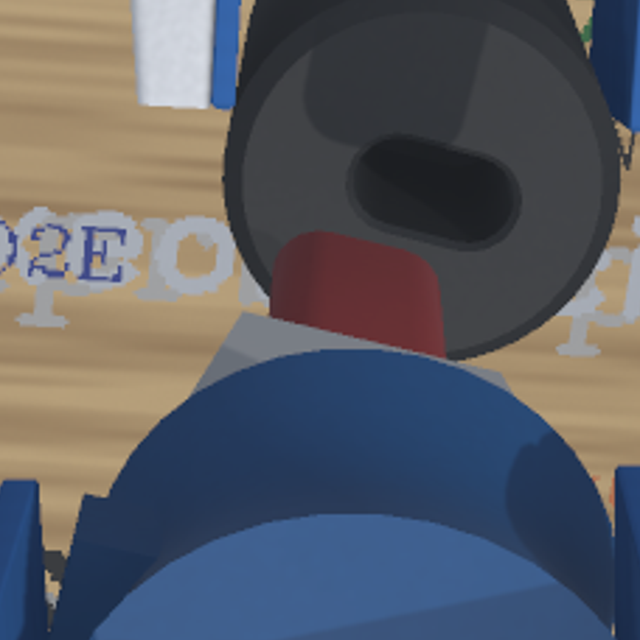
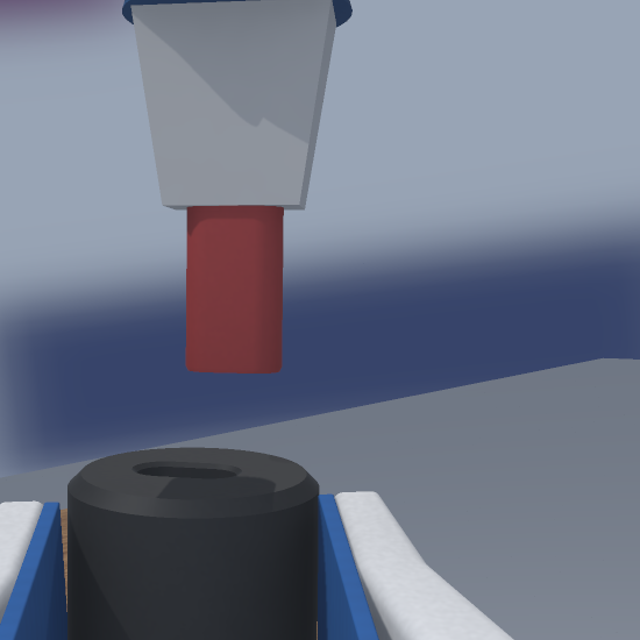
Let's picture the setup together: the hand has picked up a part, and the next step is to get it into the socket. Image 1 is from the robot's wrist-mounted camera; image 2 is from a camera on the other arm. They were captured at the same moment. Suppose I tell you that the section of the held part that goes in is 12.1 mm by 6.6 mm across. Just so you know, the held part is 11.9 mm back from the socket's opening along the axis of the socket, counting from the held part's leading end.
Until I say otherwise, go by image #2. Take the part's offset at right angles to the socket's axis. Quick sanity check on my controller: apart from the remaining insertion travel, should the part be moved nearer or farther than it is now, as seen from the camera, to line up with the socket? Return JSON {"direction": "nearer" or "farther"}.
{"direction": "nearer"}
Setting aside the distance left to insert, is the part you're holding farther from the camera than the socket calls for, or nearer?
Farther
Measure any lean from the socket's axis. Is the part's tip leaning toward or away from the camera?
It's leaning toward the camera.
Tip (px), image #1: (356, 280)
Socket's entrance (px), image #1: (433, 193)
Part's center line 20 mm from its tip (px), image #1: (355, 397)
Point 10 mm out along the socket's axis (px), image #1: (438, 235)
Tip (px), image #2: (233, 370)
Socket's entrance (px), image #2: (186, 469)
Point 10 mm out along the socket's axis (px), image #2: (187, 388)
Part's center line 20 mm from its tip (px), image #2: (235, 210)
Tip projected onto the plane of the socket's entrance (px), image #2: (232, 464)
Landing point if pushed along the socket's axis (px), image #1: (356, 226)
